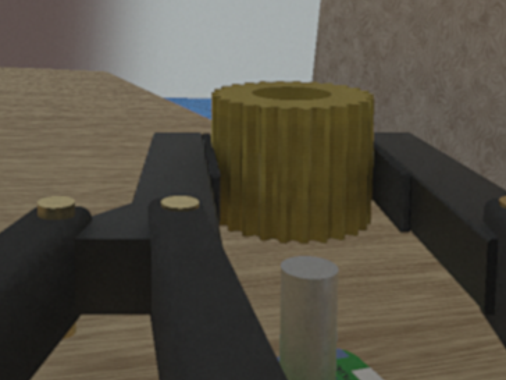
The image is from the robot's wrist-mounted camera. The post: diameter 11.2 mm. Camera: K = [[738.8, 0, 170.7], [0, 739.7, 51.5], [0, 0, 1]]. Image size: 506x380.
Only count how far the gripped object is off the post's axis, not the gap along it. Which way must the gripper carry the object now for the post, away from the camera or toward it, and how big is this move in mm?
Away from the camera, 9.7 mm.
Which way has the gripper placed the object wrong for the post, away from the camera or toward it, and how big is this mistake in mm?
Toward the camera, 9.7 mm.
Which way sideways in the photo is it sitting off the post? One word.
left
